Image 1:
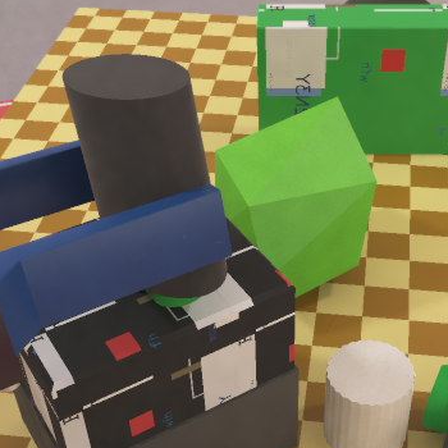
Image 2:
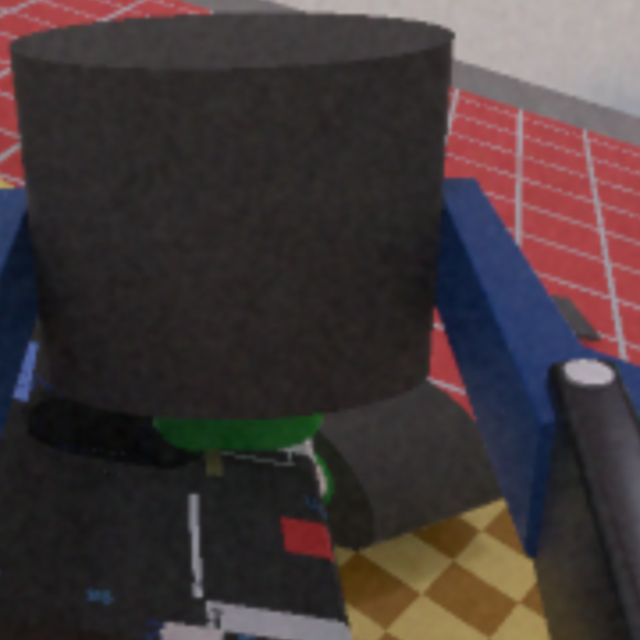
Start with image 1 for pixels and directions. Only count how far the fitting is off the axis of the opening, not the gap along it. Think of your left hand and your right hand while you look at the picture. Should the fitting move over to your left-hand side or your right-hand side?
It should move over to the left-hand side.
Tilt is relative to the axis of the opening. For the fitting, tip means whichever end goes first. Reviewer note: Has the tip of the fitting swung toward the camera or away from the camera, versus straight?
The tip has swung 15° toward the camera.
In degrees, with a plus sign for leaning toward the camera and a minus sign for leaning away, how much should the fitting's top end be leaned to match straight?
+15°
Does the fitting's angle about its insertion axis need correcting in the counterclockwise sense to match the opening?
Yes.
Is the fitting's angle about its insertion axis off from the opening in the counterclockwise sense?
No.
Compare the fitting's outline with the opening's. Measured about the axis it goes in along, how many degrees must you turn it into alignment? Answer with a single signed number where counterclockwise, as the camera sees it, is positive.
+3 degrees
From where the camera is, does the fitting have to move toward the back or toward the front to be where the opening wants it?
back
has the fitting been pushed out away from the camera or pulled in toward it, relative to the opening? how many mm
pulled in toward the camera, 16.8 mm
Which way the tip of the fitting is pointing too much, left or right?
It points too much to the right.
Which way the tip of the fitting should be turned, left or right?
It should be turned to the left.
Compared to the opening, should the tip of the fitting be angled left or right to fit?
Left.
